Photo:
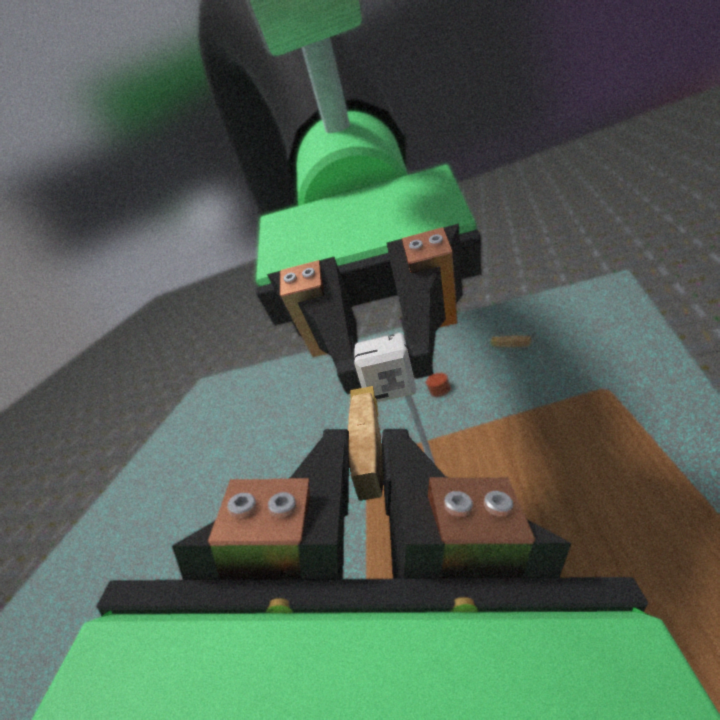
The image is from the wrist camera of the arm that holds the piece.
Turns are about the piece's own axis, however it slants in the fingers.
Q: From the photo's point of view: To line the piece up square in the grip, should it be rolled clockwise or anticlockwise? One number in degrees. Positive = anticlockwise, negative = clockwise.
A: -13
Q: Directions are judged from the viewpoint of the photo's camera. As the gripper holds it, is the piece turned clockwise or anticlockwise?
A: Anticlockwise
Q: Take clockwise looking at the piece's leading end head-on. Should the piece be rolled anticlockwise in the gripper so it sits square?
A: Yes
